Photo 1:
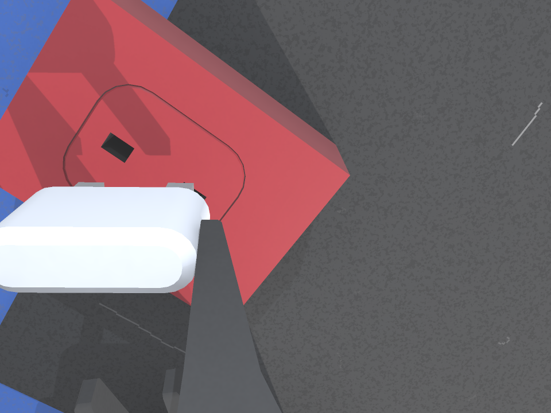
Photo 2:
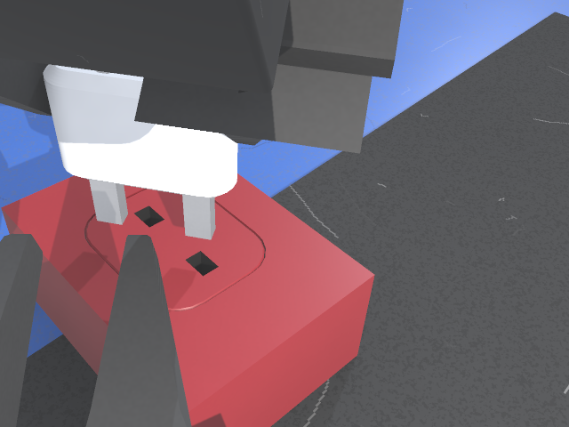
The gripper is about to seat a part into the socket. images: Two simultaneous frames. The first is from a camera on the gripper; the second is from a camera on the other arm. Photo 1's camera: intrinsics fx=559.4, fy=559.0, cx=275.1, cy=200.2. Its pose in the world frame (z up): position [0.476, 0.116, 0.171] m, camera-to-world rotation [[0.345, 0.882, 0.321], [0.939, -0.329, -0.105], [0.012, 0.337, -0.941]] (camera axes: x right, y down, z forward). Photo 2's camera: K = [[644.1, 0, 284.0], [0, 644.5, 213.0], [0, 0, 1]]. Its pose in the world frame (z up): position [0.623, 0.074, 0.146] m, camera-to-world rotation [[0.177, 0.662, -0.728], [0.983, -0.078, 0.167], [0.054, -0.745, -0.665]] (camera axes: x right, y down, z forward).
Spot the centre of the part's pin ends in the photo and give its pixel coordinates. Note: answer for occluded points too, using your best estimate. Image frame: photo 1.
(137, 189)
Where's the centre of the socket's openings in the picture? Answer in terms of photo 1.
(154, 172)
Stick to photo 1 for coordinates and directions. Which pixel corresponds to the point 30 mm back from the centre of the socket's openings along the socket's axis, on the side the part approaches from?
(126, 214)
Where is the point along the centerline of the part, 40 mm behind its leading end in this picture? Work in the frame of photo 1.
(87, 260)
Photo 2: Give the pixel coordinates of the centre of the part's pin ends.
(156, 226)
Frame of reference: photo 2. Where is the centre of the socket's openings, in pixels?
(174, 239)
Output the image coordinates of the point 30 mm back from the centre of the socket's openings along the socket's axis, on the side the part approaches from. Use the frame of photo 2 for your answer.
(166, 140)
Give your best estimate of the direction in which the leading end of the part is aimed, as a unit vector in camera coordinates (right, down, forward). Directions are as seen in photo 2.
[-0.05, 0.74, 0.67]
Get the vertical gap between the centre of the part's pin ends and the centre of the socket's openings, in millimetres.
6.0 mm
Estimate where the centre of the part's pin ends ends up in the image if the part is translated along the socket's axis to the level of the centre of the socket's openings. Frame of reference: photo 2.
(158, 243)
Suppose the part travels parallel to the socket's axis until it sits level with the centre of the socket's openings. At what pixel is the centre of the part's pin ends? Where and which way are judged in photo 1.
(142, 182)
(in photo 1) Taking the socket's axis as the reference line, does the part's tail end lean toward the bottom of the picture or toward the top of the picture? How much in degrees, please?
0°
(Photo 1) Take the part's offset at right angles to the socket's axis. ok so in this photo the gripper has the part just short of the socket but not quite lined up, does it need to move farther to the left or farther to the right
farther to the right
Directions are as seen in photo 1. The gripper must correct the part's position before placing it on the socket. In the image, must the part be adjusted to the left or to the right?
To the right
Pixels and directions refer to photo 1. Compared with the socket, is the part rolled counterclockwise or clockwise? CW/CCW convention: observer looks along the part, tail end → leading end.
Counterclockwise
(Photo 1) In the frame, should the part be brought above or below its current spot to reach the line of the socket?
Above
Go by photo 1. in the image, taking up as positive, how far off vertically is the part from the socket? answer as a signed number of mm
-2.6 mm
